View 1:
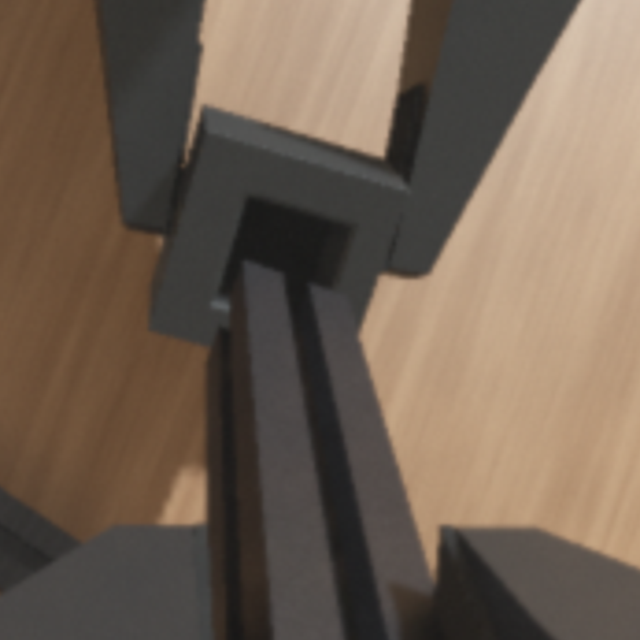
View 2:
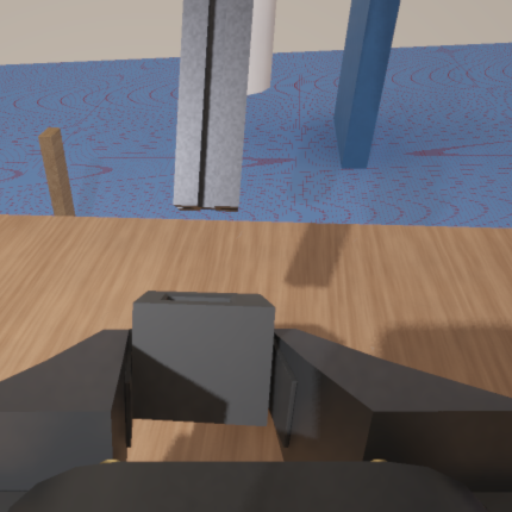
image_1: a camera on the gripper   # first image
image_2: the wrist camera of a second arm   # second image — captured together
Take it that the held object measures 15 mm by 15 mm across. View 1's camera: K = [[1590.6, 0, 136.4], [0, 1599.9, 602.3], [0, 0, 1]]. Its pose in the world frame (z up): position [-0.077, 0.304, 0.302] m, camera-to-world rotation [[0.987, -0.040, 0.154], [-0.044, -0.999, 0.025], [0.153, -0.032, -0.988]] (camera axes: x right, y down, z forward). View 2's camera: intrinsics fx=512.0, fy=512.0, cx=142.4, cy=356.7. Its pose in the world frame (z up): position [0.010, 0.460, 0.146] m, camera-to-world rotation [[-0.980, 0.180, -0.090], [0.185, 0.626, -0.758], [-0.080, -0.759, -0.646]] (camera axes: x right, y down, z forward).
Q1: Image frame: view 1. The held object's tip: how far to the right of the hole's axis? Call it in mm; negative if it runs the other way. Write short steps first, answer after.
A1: Leading end at (275, 329), hole at (283, 265)
Gap along the axis ≈ 21.2 mm
Pushed straight in, it lands at (267, 291)
Its miss has a component of 15.0 px to the left
Scale that way ≈ 6.77 px/mm
Offset = 15.0 / 6.77 = 2.2 mm
Answer: -2.2
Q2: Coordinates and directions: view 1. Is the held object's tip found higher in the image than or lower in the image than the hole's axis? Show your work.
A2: Leading end at (275, 329), hole at (283, 265)
Gap along the axis ≈ 21.2 mm
Pushed straight in, it lands at (267, 291)
Its miss has a component of 26.0 px toward the bottom of the picture
Scale that way ≈ 6.75 px/mm
Offset = 26.0 / 6.75 = 3.9 mm
Answer: lower
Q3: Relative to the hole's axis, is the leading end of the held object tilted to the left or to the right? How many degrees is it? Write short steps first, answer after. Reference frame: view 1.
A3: Leading end at (275, 329)
50 mm back along its center line: (293, 460)
If it were straight, that would be at (303, 455)
The difference has a component of 10.1 px to the left
At about 9.29 px/mm, that's 10.1 / 9.29 = 1.1 mm
Its tail end leans asin(1.1 / 50) = 1° that way, so its leading end points to the right
Answer: 1° right
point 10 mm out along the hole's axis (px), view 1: (287, 281)
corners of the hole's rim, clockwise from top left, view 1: (247, 196), (352, 227), (317, 331), (214, 302)
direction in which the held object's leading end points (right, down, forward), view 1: [0.04, -0.43, 0.90]
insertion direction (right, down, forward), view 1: [0.02, -0.42, 0.91]
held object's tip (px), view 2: (207, 208)
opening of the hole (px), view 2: (198, 297)
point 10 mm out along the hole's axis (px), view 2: (200, 255)
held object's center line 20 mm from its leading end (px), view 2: (212, 120)
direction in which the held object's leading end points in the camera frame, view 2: [-0.04, 0.98, 0.20]
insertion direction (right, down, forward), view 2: [-0.02, 0.98, 0.22]
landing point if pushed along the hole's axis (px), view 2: (203, 295)
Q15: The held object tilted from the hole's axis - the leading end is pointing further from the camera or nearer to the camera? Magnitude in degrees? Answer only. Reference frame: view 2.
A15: 1° nearer
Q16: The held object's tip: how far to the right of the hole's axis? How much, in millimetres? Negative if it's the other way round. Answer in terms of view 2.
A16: 1.1
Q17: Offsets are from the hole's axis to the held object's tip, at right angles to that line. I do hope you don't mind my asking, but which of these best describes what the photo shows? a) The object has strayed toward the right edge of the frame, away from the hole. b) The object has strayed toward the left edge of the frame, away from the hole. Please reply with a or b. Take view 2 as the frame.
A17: a
